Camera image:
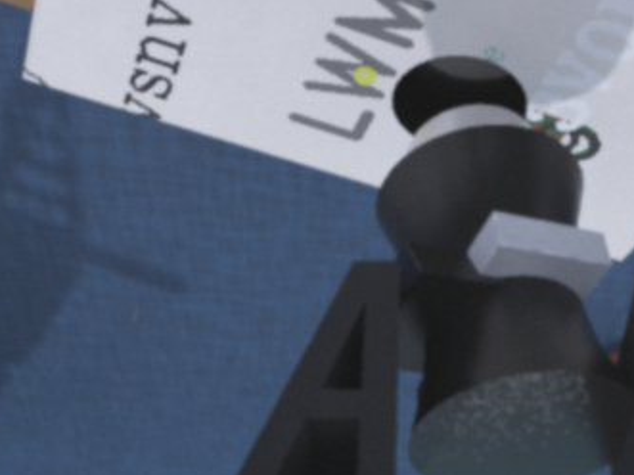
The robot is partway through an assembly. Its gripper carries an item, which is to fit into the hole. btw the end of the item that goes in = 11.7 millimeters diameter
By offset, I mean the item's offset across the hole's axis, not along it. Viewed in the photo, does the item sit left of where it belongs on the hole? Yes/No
No

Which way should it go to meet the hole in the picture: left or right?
Left

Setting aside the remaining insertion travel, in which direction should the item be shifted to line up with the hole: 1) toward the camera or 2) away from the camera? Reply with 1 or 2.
2

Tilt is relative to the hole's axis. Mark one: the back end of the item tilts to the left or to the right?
right

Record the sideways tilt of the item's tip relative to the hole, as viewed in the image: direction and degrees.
Left, 10°

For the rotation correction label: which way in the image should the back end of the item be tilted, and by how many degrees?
Left, 10°

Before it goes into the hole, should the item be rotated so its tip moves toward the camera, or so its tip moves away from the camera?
It should be rotated so its tip moves toward the camera.
